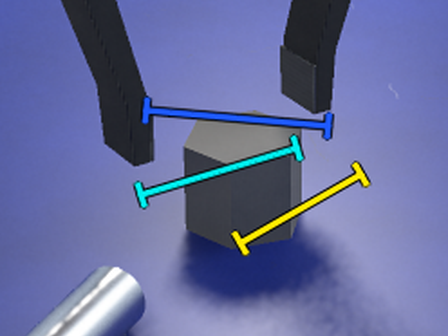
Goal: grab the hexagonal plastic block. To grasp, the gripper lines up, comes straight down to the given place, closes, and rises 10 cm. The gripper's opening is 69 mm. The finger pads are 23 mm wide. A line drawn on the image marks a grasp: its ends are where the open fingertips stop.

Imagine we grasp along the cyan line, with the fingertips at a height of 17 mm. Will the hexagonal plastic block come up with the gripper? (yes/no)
yes
